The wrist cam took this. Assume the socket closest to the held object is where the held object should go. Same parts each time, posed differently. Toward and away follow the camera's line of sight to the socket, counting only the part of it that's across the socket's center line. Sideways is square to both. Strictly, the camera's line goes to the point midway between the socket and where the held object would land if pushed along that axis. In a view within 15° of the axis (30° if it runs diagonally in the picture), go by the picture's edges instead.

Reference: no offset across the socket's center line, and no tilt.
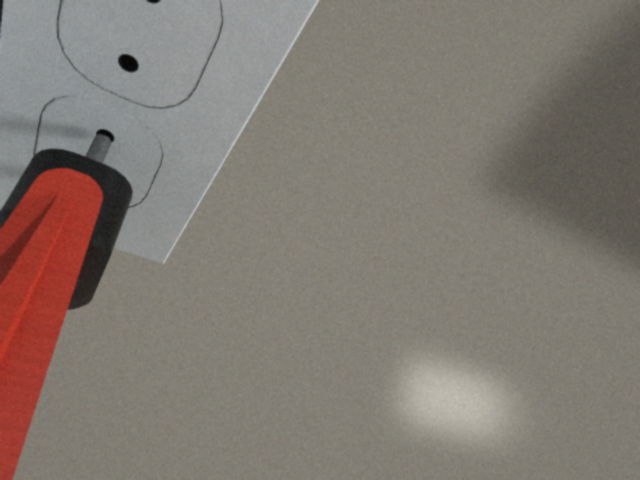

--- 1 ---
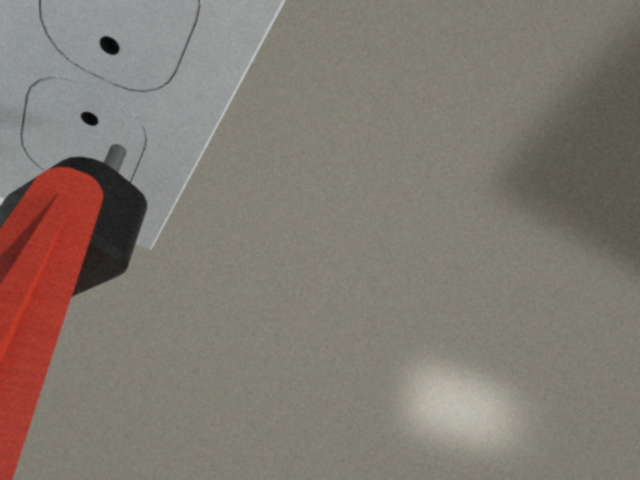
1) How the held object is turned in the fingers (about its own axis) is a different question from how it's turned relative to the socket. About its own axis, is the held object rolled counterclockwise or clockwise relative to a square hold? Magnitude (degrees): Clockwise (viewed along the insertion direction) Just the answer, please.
clockwise, 27°
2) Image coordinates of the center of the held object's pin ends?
[96, 162]
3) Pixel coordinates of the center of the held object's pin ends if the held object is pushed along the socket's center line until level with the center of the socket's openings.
[104, 146]
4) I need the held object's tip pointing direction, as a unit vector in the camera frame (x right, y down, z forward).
[0.00, -0.77, 0.64]

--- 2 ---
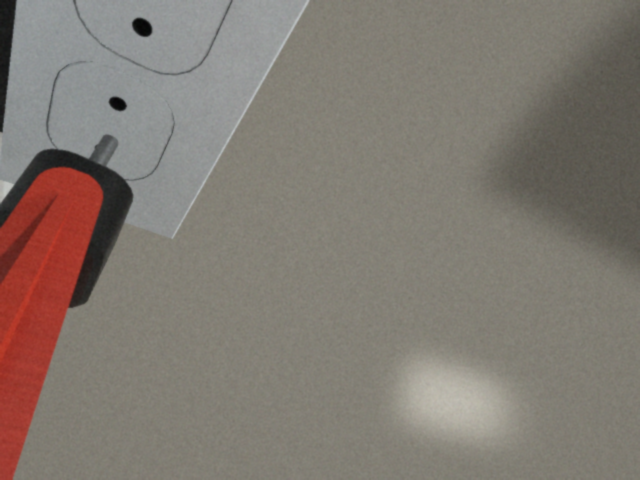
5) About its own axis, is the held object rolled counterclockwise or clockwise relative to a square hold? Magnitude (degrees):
0°
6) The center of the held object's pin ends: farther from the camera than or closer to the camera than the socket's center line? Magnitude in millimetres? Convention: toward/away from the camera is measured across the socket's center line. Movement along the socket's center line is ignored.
farther, 3.3 mm
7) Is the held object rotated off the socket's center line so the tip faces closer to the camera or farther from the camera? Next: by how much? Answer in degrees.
closer, 4°
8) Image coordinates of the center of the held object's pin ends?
[104, 161]
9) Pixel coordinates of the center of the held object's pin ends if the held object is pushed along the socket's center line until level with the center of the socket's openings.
[114, 139]
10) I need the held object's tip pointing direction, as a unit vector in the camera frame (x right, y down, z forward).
[0.10, -0.77, 0.63]

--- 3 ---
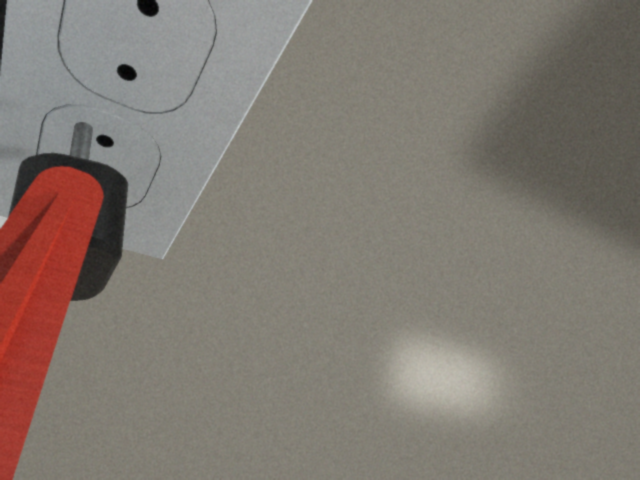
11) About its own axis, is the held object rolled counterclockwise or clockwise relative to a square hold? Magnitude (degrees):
counterclockwise, 1°
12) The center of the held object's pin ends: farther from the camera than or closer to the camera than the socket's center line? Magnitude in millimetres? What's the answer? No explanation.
closer, 8.9 mm
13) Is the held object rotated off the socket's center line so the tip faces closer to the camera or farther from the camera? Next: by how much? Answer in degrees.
closer, 7°
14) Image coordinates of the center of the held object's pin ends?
[78, 147]
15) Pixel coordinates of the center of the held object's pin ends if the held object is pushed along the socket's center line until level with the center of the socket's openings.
[83, 134]
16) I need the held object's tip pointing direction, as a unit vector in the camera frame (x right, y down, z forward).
[-0.11, -0.89, 0.45]

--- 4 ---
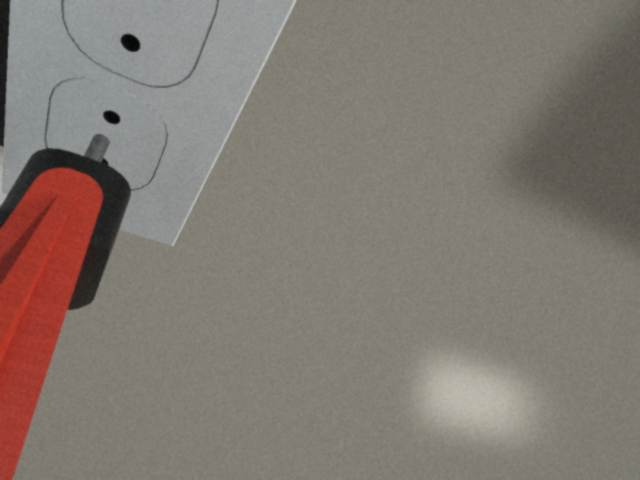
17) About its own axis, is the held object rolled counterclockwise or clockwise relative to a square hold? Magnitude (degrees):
counterclockwise, 2°
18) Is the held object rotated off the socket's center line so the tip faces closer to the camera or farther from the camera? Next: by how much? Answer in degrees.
0°
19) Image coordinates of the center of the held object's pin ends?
[96, 162]
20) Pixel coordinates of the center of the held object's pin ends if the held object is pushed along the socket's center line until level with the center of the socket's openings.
[106, 141]
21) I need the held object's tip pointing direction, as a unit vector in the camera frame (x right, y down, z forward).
[0.00, -0.77, 0.64]

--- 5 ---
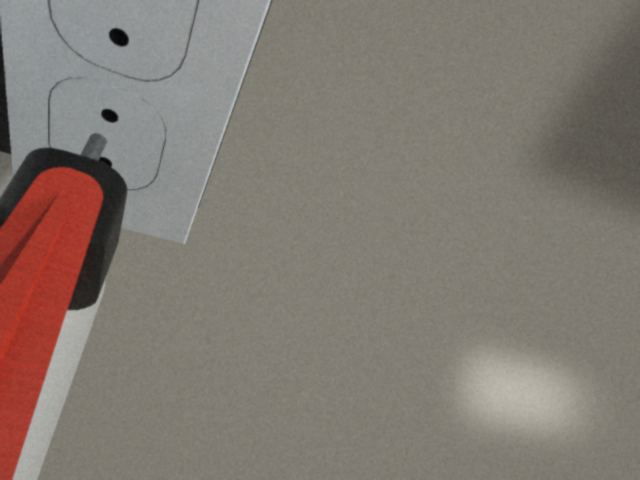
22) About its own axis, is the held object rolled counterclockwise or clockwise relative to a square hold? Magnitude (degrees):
counterclockwise, 7°
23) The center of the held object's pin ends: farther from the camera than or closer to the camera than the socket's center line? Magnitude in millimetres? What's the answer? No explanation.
closer, 0.1 mm
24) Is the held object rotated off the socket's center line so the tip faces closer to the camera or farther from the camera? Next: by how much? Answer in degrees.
0°
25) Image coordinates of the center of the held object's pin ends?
[96, 163]
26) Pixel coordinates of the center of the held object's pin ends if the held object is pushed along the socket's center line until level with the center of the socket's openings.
[107, 140]
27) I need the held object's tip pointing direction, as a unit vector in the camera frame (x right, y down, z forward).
[0.00, -0.77, 0.64]

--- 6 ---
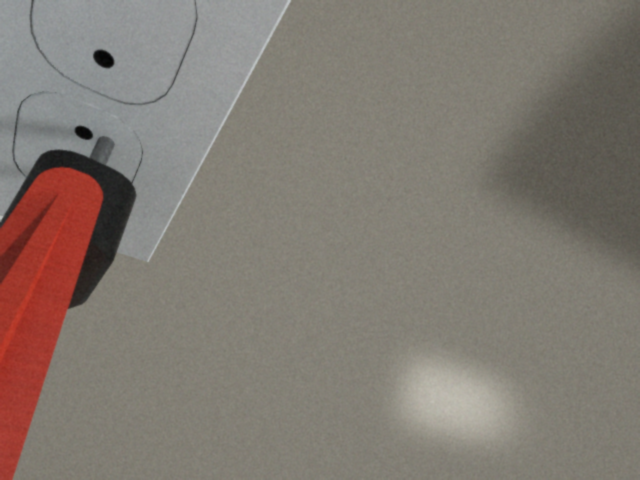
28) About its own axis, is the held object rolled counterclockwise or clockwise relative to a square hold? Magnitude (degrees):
clockwise, 6°
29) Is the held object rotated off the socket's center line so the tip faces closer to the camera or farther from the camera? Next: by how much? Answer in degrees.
0°
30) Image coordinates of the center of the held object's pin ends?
[96, 162]
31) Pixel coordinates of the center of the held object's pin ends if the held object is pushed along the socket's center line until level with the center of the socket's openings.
[98, 159]
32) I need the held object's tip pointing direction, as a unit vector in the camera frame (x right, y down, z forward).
[0.00, -0.77, 0.64]

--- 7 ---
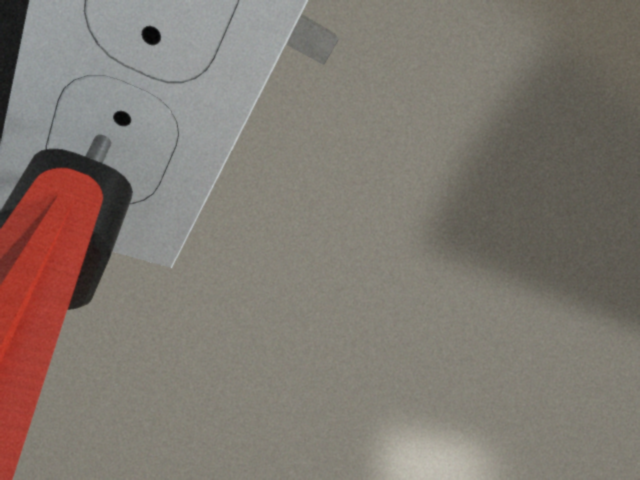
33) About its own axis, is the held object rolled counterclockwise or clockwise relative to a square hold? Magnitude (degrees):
0°
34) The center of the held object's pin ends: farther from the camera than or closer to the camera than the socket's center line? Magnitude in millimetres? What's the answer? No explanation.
farther, 4.5 mm
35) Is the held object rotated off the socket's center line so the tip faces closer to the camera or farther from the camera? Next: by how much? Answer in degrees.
closer, 13°
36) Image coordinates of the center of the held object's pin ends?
[96, 162]
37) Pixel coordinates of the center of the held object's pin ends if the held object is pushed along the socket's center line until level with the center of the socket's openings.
[99, 154]
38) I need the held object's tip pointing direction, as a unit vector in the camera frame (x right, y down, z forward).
[0.00, -0.77, 0.64]
